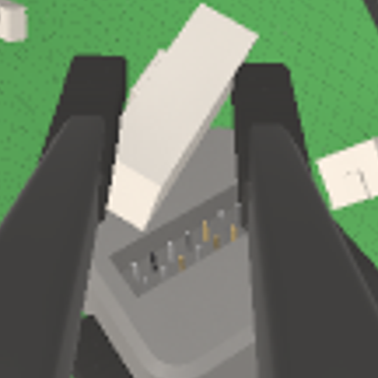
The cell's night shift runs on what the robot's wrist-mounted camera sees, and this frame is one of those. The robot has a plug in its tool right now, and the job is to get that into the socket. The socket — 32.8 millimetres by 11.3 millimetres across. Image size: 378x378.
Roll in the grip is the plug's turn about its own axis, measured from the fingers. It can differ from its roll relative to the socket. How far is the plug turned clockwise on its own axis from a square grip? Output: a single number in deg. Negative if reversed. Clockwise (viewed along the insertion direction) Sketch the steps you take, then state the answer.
Across its leading end, its midline runs from (136, 128) to (188, 159)
Square in the fingers, that would run from (132, 140) to (192, 147)
So it's rolled about 27° clockwise
=> +27
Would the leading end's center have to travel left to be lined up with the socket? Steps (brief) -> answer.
Leading end at (162, 143), socket at (192, 236)
Gap along the axis ≈ 31.8 mm
Pushed straight in, it lands at (175, 243)
Its miss has a component of 18.0 px left
Scale that way ≈ 4.97 px/mm
Offset = 18.0 / 4.97 = 3.6 mm
=> no
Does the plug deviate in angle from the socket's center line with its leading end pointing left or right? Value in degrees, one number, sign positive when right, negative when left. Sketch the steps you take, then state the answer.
Leading end at (162, 143)
10 mm back along its center line: (172, 117)
If it were straight, that would be at (157, 107)
The difference has a component of 13.5 px right
At about 5.87 px/mm, that's 13.5 / 5.87 = 2.3 mm
Its rear end leans asin(2.3 / 10) = 13° that way, so its leading end points left
=> -13
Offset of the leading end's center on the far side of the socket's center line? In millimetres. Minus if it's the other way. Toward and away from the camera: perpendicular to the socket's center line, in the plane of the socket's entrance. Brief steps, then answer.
Leading end at (162, 143), socket at (192, 236)
Gap along the axis ≈ 31.8 mm
Pushed straight in, it lands at (175, 243)
Its miss has a component of 5.0 px toward the camera
Scale that way ≈ 4.24 px/mm
Offset = 5.0 / 4.24 = 1.2 mm
=> -1.2
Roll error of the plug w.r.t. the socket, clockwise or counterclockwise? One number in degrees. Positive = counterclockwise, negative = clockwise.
+29
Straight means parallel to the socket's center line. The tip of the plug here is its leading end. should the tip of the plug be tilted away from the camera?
no
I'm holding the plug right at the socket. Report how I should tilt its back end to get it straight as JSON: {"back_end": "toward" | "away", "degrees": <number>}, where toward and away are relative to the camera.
{"back_end": "away", "degrees": 13}
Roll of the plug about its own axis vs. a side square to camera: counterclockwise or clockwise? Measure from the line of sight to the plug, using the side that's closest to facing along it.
clockwise
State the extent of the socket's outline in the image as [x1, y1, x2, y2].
[108, 179, 274, 298]
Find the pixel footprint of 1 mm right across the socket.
5.0
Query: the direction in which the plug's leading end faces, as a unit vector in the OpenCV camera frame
[-0.19, 0.55, 0.81]
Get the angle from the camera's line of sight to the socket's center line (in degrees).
34 degrees
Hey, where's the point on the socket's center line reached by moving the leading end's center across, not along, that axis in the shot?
(181, 136)
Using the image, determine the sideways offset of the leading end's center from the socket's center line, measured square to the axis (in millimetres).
3.8 mm
